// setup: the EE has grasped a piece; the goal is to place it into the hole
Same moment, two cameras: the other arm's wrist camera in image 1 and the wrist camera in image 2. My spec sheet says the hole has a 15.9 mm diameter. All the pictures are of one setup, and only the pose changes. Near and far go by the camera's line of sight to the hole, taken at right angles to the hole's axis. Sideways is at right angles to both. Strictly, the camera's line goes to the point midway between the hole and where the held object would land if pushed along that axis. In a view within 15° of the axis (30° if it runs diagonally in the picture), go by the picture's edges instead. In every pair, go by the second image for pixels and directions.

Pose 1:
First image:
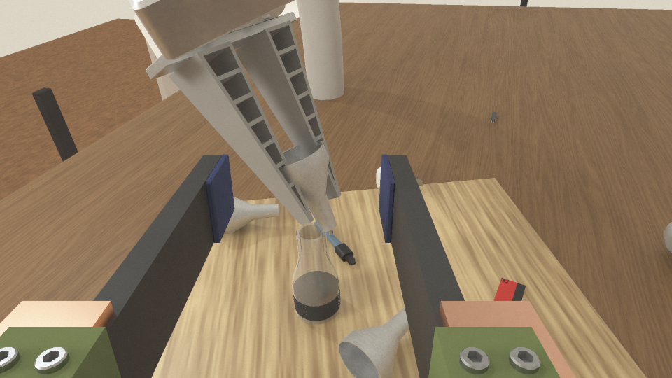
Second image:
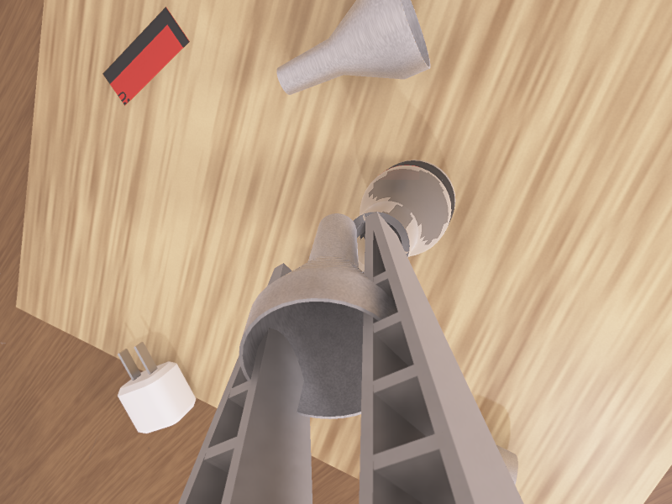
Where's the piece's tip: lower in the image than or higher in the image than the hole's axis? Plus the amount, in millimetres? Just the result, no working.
higher, 5 mm
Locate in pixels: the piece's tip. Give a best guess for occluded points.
(337, 230)

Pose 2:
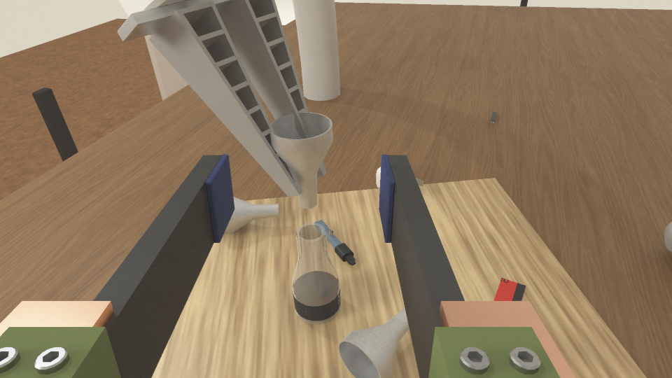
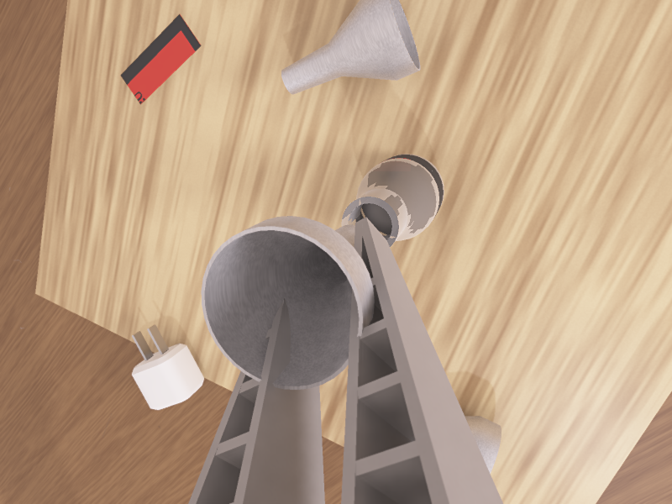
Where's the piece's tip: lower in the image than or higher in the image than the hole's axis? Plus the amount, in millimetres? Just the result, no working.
0 mm
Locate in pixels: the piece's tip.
(351, 243)

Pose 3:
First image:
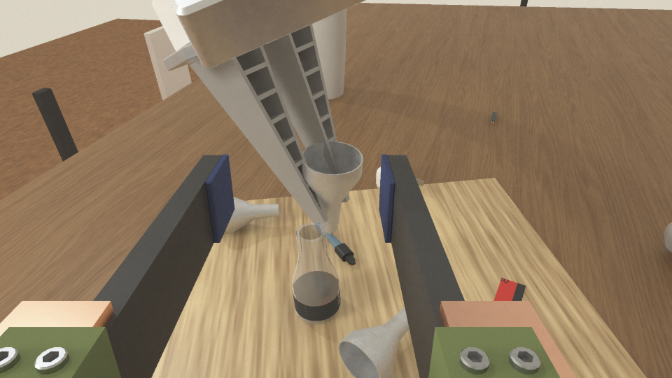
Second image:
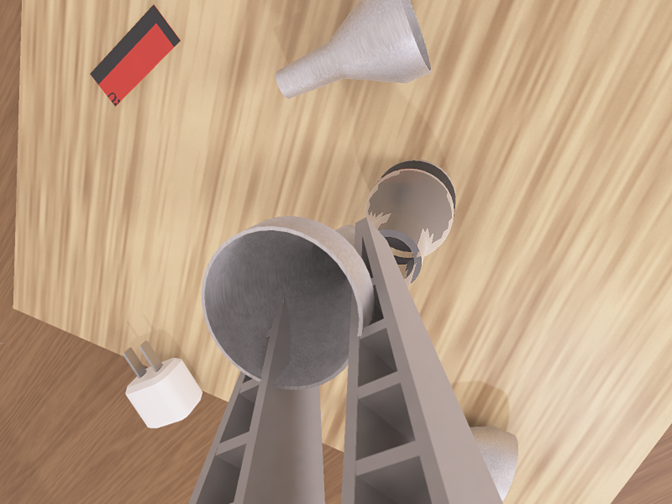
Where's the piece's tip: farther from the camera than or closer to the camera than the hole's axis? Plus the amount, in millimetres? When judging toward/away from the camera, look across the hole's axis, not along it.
closer, 2 mm
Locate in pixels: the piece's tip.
(351, 243)

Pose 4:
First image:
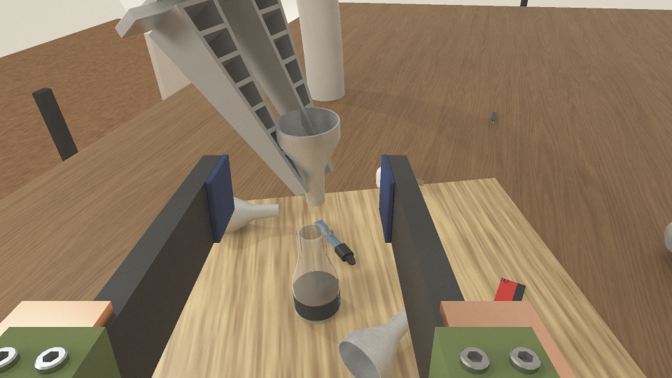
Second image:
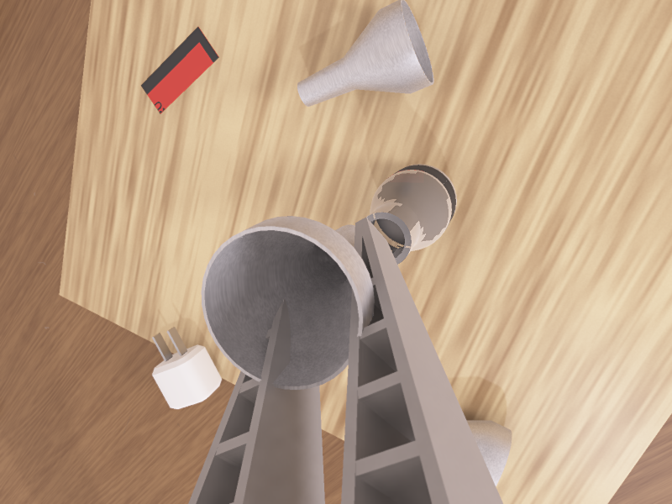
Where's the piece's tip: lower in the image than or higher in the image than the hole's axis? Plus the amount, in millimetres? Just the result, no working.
higher, 7 mm
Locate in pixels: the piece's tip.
(351, 243)
